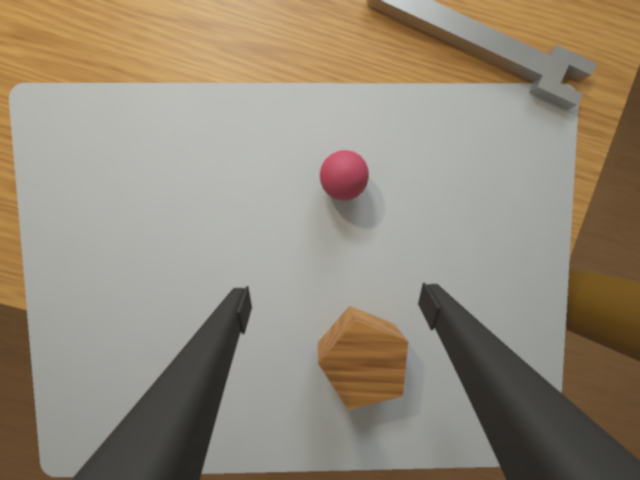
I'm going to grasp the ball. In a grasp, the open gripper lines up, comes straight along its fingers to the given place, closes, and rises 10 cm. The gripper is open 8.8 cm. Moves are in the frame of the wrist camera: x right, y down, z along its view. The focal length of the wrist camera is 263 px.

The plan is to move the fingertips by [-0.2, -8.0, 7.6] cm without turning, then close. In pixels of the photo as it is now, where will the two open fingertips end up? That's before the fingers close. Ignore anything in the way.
[272, 177] and [381, 176]

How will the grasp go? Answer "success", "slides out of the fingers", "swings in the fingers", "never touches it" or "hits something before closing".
success

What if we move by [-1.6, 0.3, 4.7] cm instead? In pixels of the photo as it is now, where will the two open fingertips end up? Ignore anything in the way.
[245, 286] and [370, 284]

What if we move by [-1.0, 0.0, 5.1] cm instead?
[256, 281] and [379, 278]

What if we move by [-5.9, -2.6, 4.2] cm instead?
[180, 244] and [309, 242]

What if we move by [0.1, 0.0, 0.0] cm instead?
[251, 296] and [420, 293]
